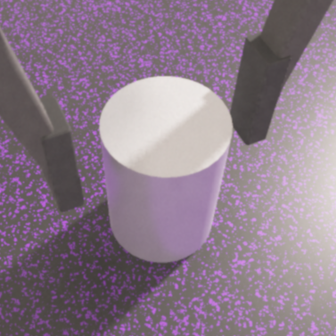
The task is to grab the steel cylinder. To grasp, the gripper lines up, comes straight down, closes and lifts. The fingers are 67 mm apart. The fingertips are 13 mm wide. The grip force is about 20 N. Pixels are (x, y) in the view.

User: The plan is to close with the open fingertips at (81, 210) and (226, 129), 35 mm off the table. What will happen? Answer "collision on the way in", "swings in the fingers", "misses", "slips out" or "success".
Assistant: success
